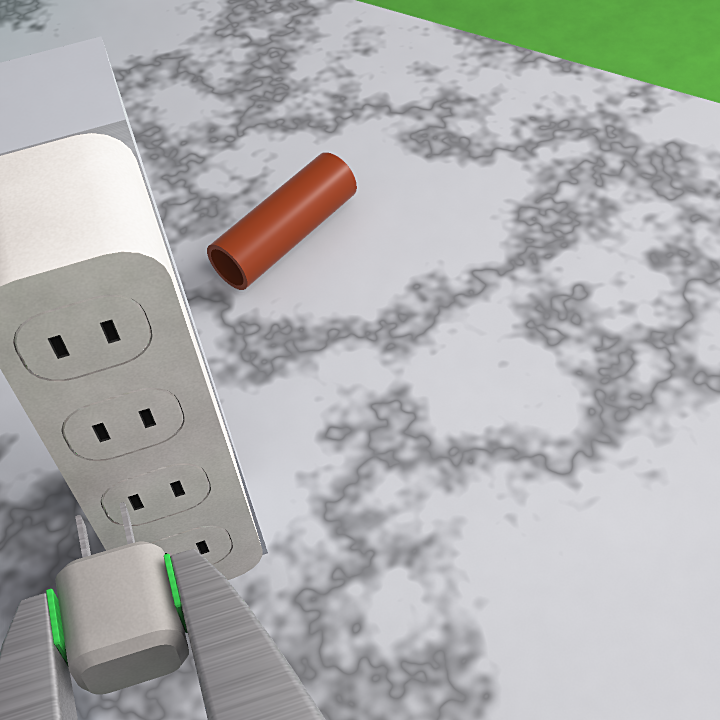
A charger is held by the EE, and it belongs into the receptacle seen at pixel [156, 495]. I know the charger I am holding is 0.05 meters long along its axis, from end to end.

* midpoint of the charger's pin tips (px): [102, 513]
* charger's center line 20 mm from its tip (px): [113, 572]
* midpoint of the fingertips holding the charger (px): [114, 584]
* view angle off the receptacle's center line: 56°
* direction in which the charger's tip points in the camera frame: [-0.31, -0.73, 0.61]
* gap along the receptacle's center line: 3.5 mm
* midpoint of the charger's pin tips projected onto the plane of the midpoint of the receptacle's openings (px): [100, 503]

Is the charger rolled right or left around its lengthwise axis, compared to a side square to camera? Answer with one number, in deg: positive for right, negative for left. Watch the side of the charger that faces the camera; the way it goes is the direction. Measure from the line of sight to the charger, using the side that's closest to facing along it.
-7

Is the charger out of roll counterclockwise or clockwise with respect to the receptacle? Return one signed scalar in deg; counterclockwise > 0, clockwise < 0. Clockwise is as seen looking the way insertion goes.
-3

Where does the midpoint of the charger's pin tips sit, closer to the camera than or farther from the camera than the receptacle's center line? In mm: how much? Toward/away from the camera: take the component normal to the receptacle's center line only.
2.5 mm closer

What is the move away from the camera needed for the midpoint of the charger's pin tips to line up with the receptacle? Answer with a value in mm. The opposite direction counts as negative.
2.5

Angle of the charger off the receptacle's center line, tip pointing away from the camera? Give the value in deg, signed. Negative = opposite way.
0

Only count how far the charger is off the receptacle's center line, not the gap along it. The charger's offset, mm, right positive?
-16.3 mm
